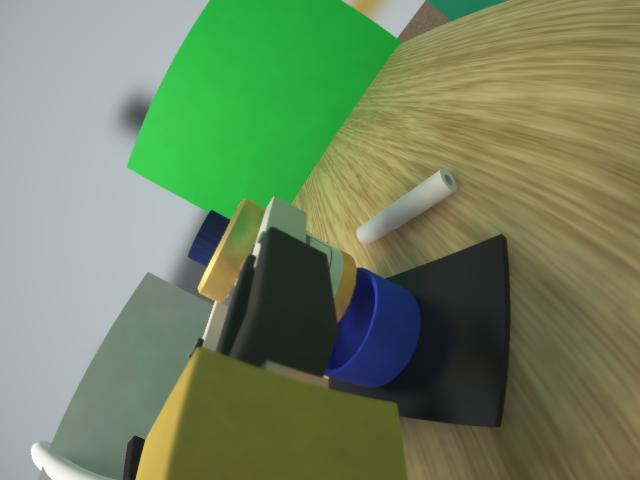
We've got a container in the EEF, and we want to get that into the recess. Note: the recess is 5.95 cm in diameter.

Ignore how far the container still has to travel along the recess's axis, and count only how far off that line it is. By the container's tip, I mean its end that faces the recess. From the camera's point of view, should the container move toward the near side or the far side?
Toward the near side.
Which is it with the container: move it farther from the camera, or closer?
Move it closer to the camera, 9 mm.
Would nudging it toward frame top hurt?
Yes
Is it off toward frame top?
Yes
